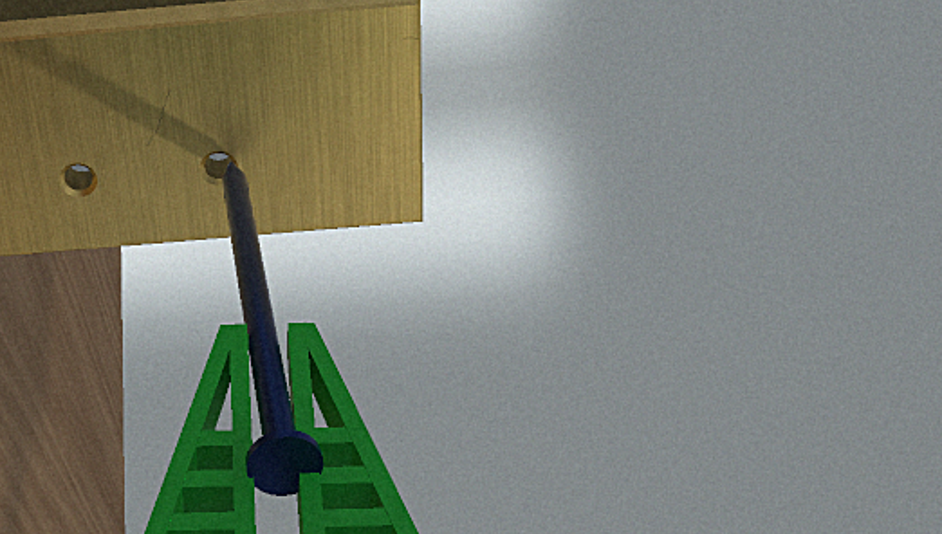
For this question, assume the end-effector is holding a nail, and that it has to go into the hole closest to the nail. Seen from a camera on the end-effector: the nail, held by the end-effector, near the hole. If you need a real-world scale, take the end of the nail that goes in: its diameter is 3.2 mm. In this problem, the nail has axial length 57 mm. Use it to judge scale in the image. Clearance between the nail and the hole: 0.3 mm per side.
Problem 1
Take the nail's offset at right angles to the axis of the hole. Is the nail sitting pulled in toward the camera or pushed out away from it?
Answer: Pulled in toward the camera, 1 mm.
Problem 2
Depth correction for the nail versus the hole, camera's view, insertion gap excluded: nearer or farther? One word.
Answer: farther
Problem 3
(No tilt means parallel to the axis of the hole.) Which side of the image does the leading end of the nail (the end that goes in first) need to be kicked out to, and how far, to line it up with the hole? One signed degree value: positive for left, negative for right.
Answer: -4°
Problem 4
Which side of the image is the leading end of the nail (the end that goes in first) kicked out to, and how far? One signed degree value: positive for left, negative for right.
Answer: 4°
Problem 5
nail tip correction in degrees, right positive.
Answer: 4
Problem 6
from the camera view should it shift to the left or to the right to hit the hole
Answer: to the left
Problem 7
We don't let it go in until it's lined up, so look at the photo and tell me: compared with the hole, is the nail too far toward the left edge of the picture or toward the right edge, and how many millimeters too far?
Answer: Toward the right edge, 2 mm
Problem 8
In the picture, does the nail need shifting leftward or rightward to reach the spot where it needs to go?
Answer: It needs shifting leftward.
